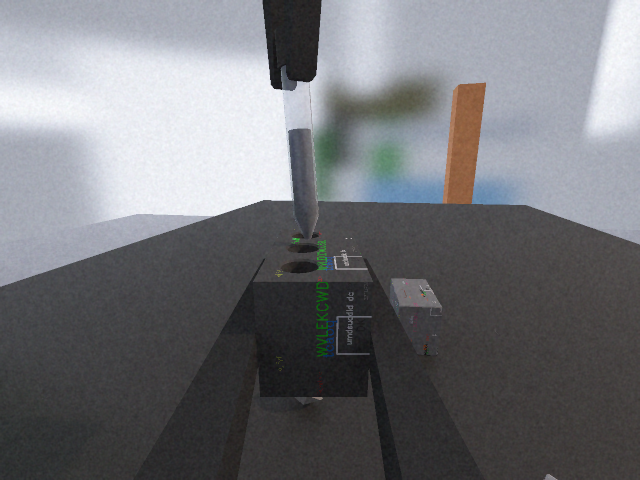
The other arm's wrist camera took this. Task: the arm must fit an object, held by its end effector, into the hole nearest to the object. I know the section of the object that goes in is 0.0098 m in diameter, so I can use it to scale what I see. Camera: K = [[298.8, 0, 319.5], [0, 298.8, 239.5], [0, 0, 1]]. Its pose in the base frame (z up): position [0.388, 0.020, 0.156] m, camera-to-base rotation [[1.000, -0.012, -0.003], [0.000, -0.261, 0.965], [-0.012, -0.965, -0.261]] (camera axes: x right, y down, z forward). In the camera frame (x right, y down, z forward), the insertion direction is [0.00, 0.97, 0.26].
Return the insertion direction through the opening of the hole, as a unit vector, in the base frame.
[-0.01, 0.00, -1.00]
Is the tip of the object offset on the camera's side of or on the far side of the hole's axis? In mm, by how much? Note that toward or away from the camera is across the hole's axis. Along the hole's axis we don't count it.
4.2 mm to the far side
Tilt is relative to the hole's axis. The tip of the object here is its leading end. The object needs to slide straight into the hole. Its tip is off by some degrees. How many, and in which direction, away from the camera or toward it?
4.7 degrees, toward the camera.
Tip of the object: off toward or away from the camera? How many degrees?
Toward, 4.7°
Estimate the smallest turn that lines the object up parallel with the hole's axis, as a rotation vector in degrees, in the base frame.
[4, 4, 0]
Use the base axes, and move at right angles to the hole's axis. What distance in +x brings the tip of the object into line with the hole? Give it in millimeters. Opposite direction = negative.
-1.7
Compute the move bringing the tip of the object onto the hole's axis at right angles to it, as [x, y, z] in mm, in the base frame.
[-1.7, -4.3, 0.0]
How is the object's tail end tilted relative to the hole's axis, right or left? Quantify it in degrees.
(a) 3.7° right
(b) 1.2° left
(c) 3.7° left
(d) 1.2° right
c
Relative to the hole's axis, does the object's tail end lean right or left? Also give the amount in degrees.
3.7° left
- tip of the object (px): (307, 238)
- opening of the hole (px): (303, 247)
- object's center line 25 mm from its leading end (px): (302, 173)
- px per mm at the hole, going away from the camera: 0.8
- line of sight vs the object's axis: 79.7°
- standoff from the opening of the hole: 2.3 mm
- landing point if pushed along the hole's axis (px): (307, 244)
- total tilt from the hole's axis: 6.0°
